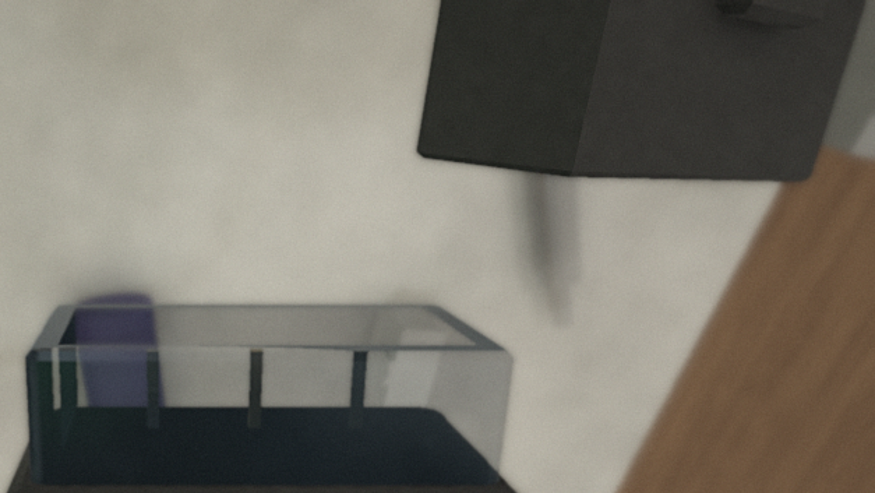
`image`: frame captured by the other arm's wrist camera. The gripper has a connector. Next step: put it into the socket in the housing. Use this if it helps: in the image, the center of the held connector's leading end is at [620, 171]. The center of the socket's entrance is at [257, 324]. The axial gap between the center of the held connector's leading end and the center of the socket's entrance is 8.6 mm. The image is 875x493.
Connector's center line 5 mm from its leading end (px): [646, 67]

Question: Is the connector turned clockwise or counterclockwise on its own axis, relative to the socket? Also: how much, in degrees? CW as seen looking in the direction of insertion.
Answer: 31 deg counterclockwise

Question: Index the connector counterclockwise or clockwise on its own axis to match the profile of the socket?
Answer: Clockwise
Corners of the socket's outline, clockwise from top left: [75, 308], [423, 308], [476, 345], [57, 345]
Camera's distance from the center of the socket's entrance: 4.8 cm
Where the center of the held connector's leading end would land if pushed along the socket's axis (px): [595, 335]

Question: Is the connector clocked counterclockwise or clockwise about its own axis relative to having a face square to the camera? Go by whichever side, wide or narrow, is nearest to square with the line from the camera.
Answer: Clockwise

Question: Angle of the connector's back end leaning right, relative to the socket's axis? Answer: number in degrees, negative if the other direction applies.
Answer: 4
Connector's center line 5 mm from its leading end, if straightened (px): [637, 67]
